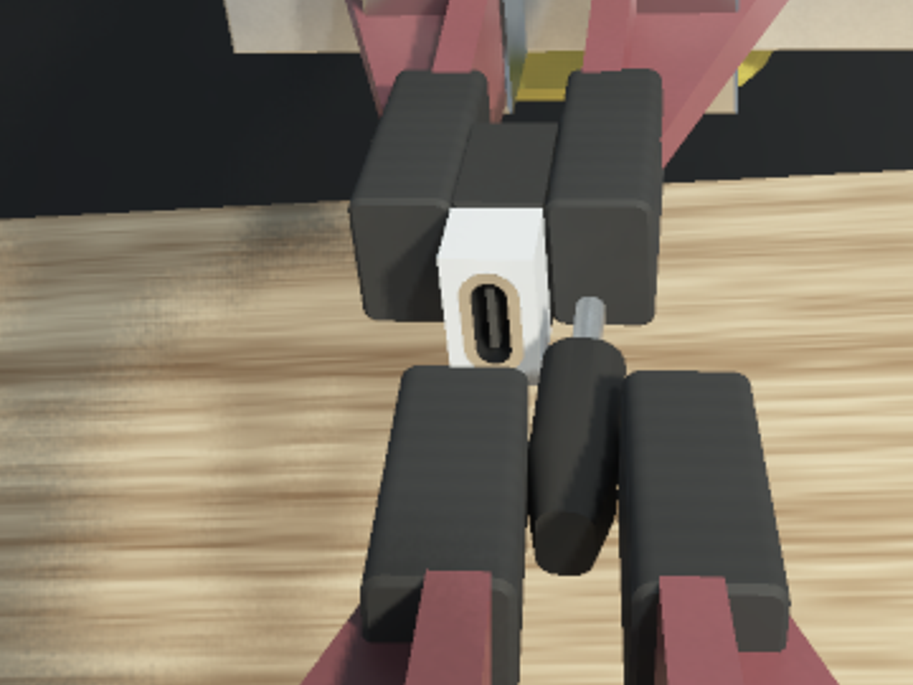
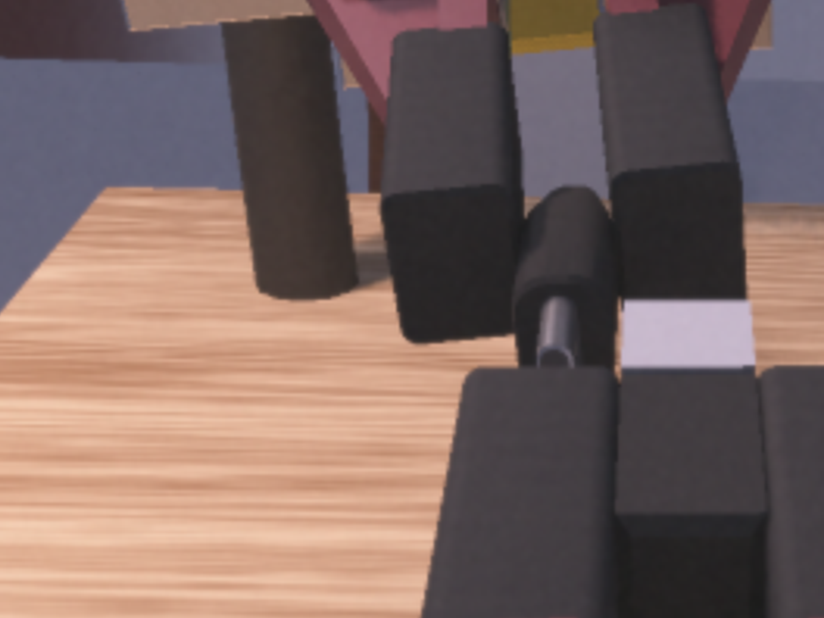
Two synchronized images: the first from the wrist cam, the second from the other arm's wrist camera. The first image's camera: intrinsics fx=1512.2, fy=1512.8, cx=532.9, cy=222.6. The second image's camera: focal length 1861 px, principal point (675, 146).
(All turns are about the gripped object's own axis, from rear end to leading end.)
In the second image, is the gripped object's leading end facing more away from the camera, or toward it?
Toward
